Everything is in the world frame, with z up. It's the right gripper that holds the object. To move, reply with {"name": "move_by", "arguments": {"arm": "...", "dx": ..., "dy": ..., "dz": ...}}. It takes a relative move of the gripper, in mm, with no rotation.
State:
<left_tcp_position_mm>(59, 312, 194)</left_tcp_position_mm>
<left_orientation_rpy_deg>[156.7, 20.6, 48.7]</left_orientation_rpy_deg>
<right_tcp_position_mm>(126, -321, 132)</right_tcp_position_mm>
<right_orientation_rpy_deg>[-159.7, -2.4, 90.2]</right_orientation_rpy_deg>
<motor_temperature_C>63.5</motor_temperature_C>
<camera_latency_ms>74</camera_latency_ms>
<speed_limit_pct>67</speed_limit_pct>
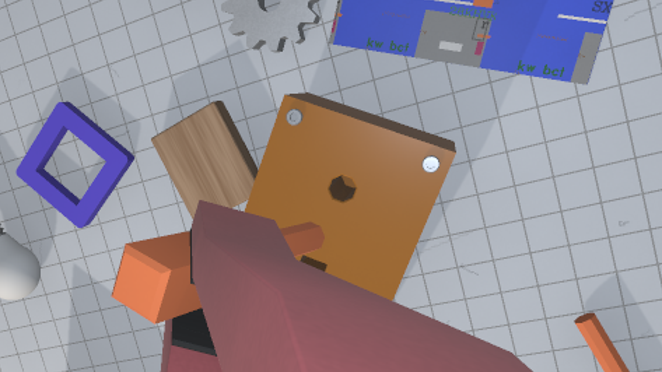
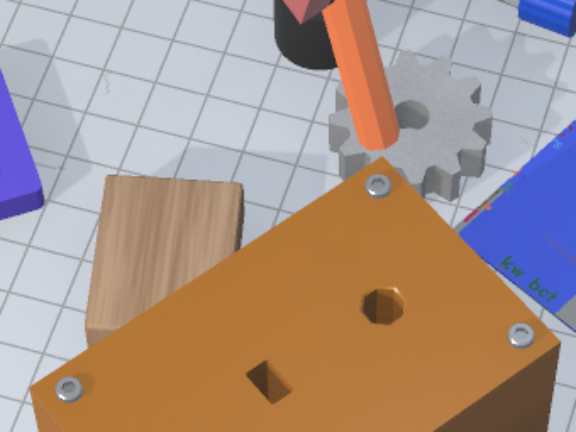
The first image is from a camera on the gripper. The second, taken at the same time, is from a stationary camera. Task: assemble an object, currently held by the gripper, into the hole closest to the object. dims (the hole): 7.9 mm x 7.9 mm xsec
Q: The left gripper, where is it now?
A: (59, 312, 194)
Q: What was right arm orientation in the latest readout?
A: [-159.7, -2.4, 90.2]
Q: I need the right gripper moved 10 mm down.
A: {"name": "move_by", "arguments": {"arm": "right", "dx": 0, "dy": 0, "dz": -10}}
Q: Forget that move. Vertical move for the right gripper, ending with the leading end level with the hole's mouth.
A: {"name": "move_by", "arguments": {"arm": "right", "dx": 0, "dy": 0, "dz": -60}}
